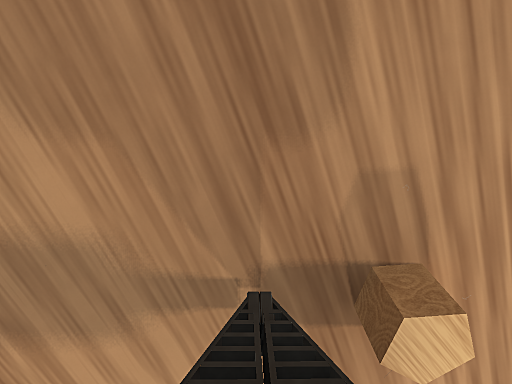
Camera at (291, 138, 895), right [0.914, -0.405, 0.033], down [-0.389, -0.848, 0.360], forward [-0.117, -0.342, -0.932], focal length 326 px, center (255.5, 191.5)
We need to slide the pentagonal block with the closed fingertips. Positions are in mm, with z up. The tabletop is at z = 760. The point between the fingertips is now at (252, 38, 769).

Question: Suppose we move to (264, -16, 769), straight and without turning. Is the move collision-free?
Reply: Yes.

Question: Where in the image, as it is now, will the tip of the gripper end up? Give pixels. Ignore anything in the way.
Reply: (320, 372)

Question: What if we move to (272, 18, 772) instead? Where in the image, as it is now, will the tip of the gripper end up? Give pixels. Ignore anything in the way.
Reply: (313, 326)

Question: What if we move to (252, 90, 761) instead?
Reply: (210, 207)
